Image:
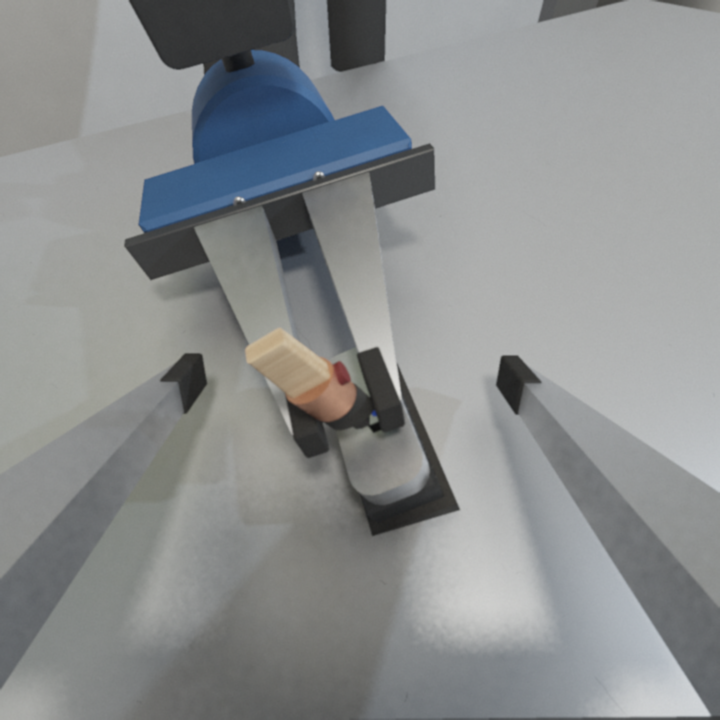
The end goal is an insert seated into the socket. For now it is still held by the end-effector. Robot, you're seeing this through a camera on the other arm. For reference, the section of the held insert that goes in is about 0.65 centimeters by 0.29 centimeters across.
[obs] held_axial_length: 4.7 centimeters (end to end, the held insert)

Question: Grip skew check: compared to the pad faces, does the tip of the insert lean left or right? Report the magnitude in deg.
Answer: right, 17 degrees
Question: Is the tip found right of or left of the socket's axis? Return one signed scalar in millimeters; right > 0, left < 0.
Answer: -2.9
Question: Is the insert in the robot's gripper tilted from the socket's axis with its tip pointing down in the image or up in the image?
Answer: up
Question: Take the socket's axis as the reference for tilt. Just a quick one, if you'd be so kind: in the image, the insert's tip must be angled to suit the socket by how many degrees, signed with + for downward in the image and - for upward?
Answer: +3°
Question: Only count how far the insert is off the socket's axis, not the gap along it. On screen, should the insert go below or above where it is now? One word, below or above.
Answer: above
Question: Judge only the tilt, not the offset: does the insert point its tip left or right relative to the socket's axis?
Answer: right
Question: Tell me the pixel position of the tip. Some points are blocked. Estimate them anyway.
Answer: (365, 424)
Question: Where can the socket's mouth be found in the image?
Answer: (379, 425)
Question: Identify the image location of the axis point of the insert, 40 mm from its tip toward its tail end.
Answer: (285, 361)
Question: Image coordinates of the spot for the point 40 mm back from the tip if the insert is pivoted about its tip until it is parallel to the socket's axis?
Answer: (310, 347)
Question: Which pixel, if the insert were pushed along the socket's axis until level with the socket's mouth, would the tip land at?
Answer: (369, 430)
